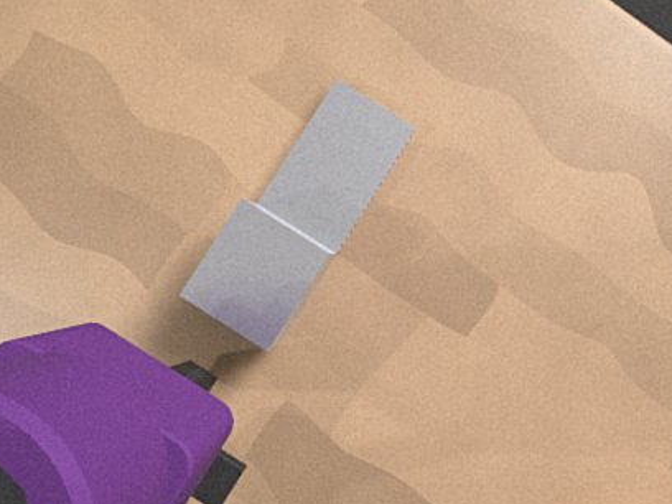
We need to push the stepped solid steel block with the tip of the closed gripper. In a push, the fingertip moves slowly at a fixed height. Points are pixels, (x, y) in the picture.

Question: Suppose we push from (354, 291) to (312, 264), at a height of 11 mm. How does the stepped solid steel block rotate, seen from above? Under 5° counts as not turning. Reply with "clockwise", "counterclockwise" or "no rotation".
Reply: no rotation
